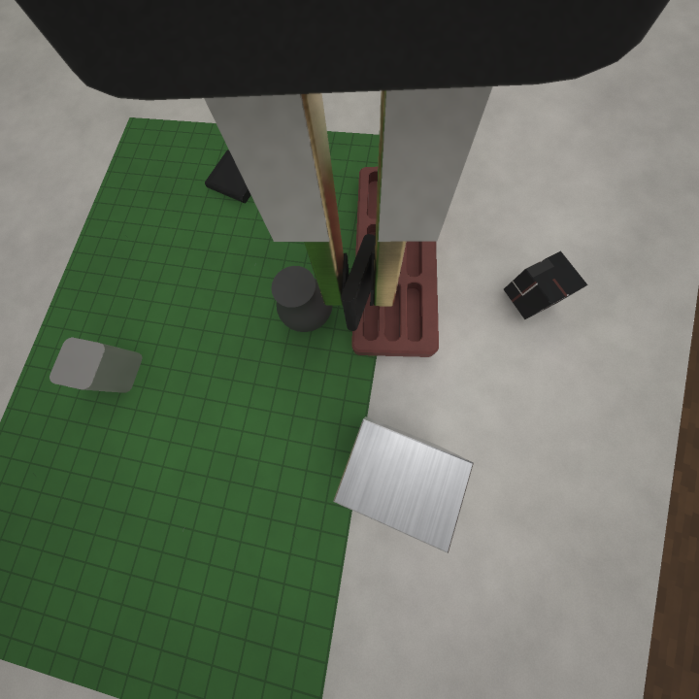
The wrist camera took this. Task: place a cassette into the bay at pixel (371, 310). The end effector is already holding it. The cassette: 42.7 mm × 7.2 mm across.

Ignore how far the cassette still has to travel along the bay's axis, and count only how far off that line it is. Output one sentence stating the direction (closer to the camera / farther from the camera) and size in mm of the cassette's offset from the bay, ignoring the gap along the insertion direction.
The cassette is 2.8 mm closer to the camera.
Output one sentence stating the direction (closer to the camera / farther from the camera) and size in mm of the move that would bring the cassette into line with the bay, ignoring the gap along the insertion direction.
Move it 2.8 mm farther from the camera.
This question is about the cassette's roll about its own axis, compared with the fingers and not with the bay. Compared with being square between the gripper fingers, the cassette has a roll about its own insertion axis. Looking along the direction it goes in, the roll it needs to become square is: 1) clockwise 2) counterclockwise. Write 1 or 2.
2
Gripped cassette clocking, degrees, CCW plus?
-16°
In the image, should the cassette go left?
No
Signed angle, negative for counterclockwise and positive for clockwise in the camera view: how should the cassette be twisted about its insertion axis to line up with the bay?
-16°
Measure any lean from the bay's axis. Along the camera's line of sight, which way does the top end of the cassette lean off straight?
Away from the camera
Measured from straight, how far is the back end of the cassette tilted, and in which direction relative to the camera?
4°, away from the camera
